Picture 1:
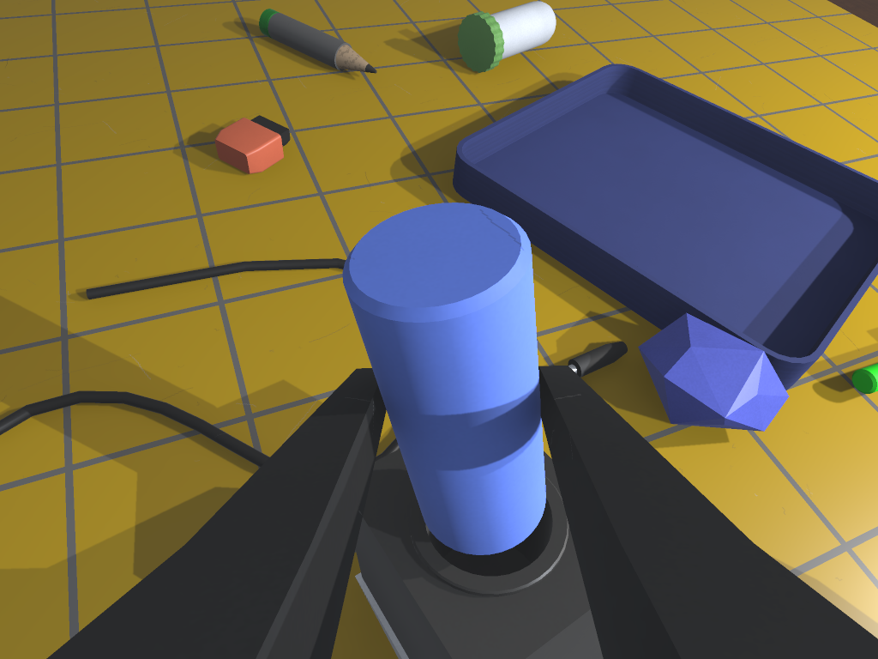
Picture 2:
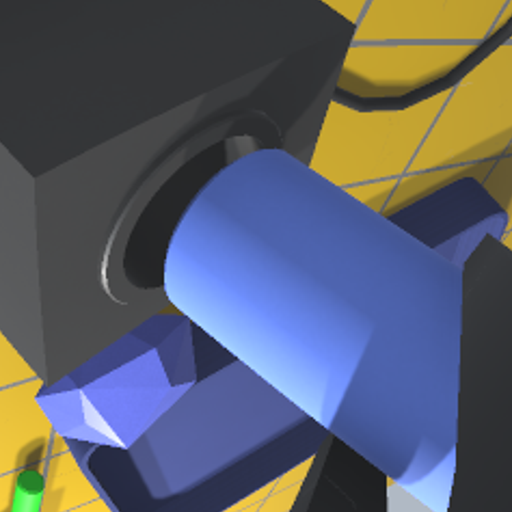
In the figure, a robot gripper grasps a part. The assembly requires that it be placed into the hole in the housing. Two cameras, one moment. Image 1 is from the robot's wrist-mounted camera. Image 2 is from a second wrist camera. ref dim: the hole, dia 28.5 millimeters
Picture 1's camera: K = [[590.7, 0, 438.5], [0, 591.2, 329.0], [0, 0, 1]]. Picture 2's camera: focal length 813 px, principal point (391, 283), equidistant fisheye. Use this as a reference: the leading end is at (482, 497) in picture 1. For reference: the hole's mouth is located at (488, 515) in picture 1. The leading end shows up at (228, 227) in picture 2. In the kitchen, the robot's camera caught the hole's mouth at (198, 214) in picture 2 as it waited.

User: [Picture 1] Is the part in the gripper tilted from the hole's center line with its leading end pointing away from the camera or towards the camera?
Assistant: Away
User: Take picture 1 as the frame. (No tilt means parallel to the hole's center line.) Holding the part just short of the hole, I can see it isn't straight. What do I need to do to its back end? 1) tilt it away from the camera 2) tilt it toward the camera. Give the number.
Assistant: 1
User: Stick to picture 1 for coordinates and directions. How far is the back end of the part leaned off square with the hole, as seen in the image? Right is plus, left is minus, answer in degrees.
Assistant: -6°
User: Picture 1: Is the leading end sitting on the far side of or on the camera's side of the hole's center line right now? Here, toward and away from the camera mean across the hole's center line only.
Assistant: Far side
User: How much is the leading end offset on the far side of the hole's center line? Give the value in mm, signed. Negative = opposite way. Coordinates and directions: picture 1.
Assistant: +1.4
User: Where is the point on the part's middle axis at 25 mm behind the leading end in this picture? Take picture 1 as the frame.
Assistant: (469, 429)
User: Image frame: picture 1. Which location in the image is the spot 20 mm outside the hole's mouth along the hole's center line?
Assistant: (490, 458)
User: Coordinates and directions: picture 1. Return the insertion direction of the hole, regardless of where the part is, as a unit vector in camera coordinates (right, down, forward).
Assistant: [0.04, 0.77, 0.63]
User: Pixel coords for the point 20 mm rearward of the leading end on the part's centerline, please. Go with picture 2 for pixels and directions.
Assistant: (330, 302)
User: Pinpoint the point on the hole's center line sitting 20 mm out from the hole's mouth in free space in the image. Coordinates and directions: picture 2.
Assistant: (293, 302)
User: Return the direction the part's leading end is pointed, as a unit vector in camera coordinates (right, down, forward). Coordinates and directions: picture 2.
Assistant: [-0.78, -0.55, 0.31]
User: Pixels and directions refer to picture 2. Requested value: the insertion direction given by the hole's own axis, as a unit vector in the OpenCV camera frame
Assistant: [-0.74, -0.64, 0.21]
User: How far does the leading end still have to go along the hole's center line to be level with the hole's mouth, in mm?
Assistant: 4.6 mm
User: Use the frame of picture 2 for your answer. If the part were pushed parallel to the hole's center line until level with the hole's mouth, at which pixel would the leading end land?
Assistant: (207, 208)
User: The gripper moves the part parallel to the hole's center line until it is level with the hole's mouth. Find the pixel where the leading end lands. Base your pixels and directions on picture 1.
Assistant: (482, 509)
